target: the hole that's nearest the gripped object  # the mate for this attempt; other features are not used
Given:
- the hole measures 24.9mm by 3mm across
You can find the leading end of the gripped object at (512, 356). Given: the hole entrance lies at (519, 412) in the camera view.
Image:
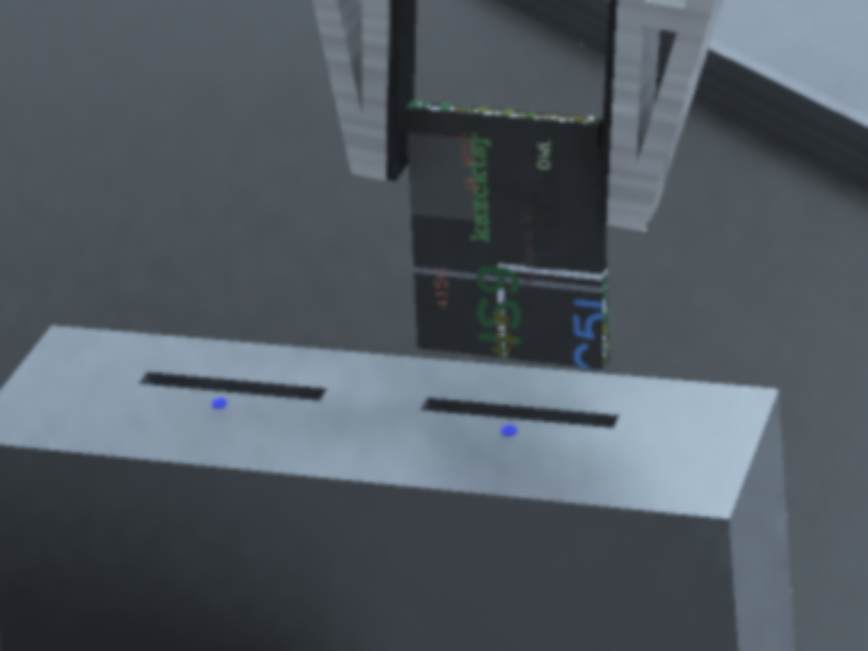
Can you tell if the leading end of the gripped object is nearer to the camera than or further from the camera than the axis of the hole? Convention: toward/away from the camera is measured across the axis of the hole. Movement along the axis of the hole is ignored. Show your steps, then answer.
Leading end at (512, 356), hole at (519, 412)
Gap along the axis ≈ 7.5 mm
Pushed straight in, it lands at (518, 408)
Its miss has a component of 4.7 px further from the camera
Scale that way ≈ 4.5 px/mm
Offset = 4.7 / 4.5 = 1.0 mm
So: Further
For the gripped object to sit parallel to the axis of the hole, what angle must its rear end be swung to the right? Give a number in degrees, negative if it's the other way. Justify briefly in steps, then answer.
Leading end at (512, 356)
30 mm back along its center line: (504, 127)
If it were straight, that would be at (489, 140)
The difference has a component of 16.0 px to the right
At about 8.46 px/mm, that's 16.0 / 8.46 = 1.9 mm
Its rear end leans asin(1.9 / 30) = 4° that way, so its leading end points to the left
So: -4
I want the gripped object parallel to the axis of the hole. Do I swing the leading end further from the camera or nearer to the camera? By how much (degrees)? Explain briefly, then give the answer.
Leading end at (512, 356)
30 mm back along its center line: (504, 127)
If it were straight, that would be at (489, 140)
The difference has a component of 12.7 px further from the camera
At about 3.95 px/mm, that's 12.7 / 3.95 = 3.2 mm
Its rear end leans asin(3.2 / 30) = 6° that way, so its leading end points nearer to the camera
So: 6 degrees further
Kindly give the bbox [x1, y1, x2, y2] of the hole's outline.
[419, 397, 619, 428]
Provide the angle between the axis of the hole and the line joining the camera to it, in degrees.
57
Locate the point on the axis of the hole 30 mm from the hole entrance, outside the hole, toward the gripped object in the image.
(496, 199)
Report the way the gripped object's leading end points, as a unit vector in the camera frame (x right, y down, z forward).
[0.04, 0.95, 0.32]
